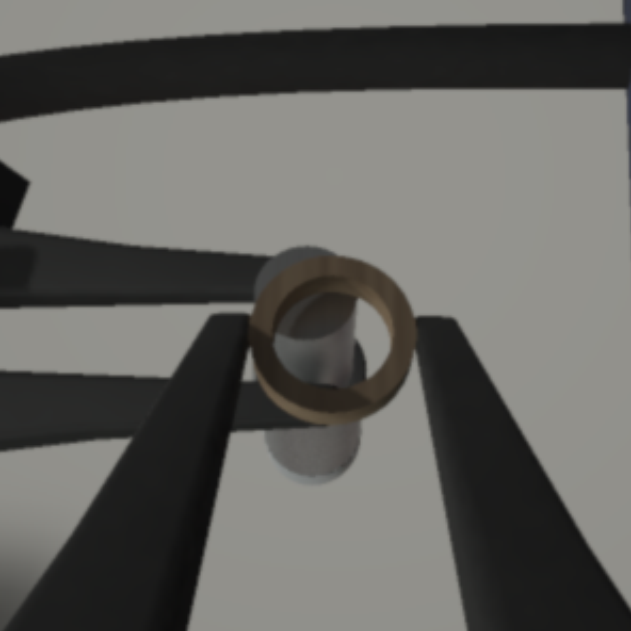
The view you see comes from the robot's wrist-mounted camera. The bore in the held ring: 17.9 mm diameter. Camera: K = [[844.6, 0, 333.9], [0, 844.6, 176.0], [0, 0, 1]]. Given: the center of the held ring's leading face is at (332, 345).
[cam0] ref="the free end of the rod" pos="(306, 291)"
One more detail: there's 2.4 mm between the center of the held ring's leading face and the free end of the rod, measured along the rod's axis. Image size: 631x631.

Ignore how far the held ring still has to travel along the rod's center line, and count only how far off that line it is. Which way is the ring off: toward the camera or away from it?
Toward the camera, 10.3 mm.
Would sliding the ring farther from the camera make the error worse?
No
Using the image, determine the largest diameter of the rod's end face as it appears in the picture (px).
104 px
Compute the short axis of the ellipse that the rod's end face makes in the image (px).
94 px
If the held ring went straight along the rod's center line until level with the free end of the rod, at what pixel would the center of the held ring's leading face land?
(332, 350)
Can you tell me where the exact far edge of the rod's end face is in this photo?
(305, 245)
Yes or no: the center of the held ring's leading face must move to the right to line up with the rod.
No
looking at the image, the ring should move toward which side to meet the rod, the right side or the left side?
the left side
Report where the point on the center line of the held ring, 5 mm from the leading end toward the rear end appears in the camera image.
(332, 332)
